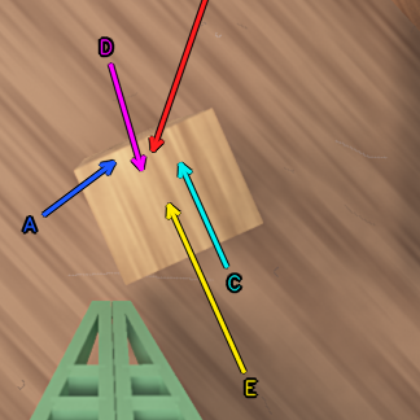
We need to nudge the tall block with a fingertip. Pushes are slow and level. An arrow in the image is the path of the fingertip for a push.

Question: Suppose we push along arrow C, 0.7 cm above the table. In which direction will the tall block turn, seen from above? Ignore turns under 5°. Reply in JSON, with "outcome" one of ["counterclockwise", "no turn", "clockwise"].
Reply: {"outcome": "counterclockwise"}
